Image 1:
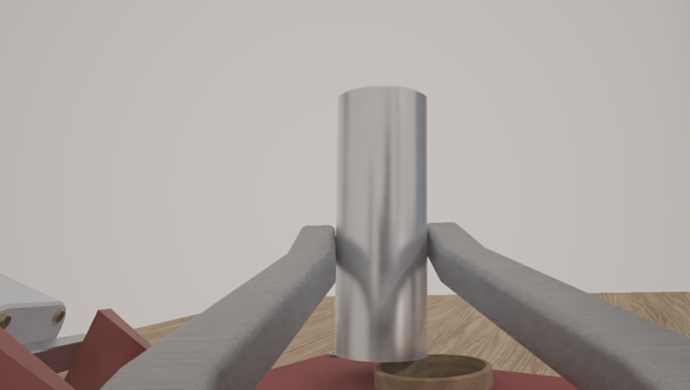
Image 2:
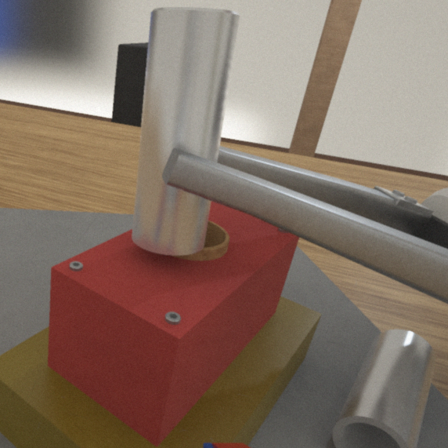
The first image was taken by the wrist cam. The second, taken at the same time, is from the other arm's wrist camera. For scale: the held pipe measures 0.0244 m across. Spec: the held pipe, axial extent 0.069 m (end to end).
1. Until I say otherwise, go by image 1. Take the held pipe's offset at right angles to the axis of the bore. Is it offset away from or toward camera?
Away

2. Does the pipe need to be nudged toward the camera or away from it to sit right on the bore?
Toward it

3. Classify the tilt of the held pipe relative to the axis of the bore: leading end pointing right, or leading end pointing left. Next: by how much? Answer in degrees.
Left, 4°

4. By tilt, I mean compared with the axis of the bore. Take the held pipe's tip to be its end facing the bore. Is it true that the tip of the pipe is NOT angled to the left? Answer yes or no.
no

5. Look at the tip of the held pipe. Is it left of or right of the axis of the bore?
Left

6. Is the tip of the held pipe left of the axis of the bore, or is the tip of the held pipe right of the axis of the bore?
Left

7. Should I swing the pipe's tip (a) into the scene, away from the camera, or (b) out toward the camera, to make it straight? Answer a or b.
a

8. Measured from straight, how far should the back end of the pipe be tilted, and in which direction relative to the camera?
2°, toward the camera

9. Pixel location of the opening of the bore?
x=432, y=365

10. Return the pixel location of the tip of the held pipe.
x=380, y=353

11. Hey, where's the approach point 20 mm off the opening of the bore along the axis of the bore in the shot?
x=427, y=283

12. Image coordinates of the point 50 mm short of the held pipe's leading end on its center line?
x=381, y=165

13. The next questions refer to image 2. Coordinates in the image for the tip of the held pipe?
x=167, y=239

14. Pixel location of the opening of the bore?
x=189, y=230

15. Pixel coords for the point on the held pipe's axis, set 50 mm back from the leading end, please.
x=186, y=83

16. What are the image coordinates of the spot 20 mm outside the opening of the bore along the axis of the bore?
x=199, y=178

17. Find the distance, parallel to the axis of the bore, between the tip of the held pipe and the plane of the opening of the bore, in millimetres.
1.5 mm

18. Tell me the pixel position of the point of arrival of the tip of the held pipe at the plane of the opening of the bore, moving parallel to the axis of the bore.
x=167, y=243

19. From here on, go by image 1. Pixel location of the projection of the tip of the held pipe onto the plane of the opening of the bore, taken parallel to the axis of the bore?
x=381, y=359
